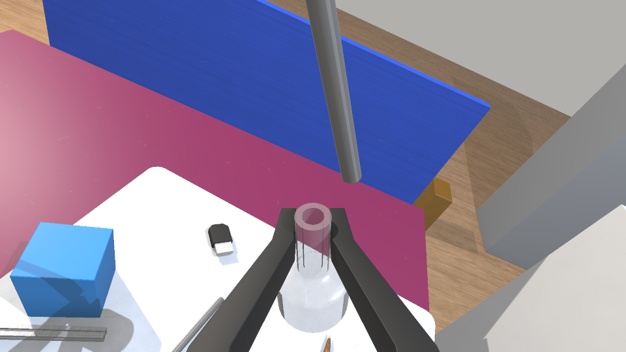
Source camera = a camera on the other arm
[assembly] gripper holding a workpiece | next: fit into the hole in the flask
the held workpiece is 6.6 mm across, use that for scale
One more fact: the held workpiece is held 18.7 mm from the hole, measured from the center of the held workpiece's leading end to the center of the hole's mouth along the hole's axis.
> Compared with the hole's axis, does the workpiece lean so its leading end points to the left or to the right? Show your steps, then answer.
Leading end at (351, 176)
50 mm back along its center line: (324, 21)
If it were straight, that would be at (367, 15)
The difference has a component of 43.4 px to the left
At about 4.28 px/mm, that's 43.4 / 4.28 = 10.1 mm
Its rear end leans asin(10.1 / 50) = 12° that way, so its leading end points to the right
=> Right
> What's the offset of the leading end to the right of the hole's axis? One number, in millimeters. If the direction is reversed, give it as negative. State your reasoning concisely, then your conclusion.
Leading end at (351, 176), hole at (313, 216)
Gap along the axis ≈ 18.7 mm
Pushed straight in, it lands at (347, 214)
Its miss has a component of 34.7 px to the right
Scale that way ≈ 2.72 px/mm
Offset = 34.7 / 2.72 = 12.8 mm
=> 12.8
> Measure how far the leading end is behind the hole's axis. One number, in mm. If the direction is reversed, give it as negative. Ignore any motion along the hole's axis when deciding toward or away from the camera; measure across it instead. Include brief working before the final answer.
Leading end at (351, 176), hole at (313, 216)
Gap along the axis ≈ 18.7 mm
Pushed straight in, it lands at (347, 214)
Its miss has a component of 3.3 px away from the viewer
Scale that way ≈ 2.02 px/mm
Offset = 3.3 / 2.02 = 1.6 mm
=> 1.6
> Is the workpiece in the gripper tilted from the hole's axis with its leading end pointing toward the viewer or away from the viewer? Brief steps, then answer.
If it were straight, the workpiece would be seen about 49° from end-on
It's seen about 47° from end-on
Its rear end leans 49 - 47 = 2° toward the viewer, so its leading end points away from the viewer
=> Away
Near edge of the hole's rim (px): (312, 224)
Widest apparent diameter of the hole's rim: 23 px
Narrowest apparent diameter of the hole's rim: 17 px
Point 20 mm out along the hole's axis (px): (313, 174)
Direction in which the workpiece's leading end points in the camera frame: [0.20, 0.73, 0.66]
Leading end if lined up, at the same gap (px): (313, 177)
